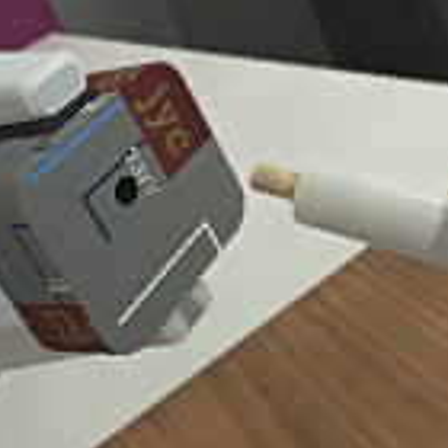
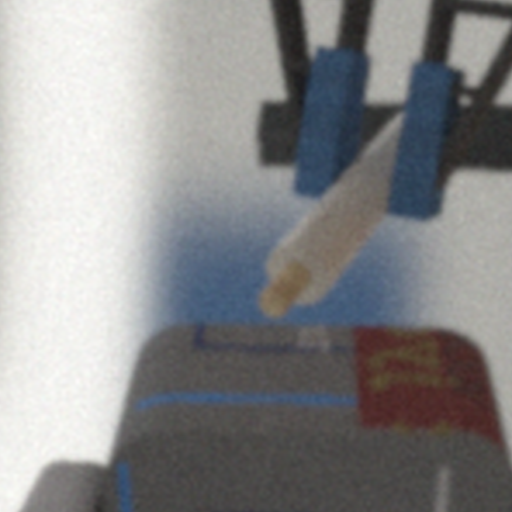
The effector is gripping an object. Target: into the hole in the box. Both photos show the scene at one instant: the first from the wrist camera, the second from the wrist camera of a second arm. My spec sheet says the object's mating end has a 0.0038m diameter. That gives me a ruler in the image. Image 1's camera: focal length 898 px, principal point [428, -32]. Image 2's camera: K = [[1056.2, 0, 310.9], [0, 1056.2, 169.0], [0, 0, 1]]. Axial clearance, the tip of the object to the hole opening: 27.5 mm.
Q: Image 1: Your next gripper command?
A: Swing the object's tail end 17° toward the top of the picture and 13° nearer to the camera, pivoting on its tip. Shift the object 0.8 mm toward the bottom of the picture and 1.1 mm further from the camera. Then slide it straight in.
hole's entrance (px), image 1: [126, 191]
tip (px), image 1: [257, 176]
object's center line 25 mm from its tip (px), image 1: [425, 223]
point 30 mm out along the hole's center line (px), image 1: [276, 180]
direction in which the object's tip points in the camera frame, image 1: [-0.93, -0.17, 0.34]
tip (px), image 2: [272, 304]
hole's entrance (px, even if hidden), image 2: [273, 454]
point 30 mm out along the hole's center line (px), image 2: [283, 297]
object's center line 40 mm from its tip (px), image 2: [377, 179]
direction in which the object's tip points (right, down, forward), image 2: [-0.38, 0.38, -0.84]
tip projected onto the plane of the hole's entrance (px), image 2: [260, 451]
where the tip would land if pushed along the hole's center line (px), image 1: [120, 186]
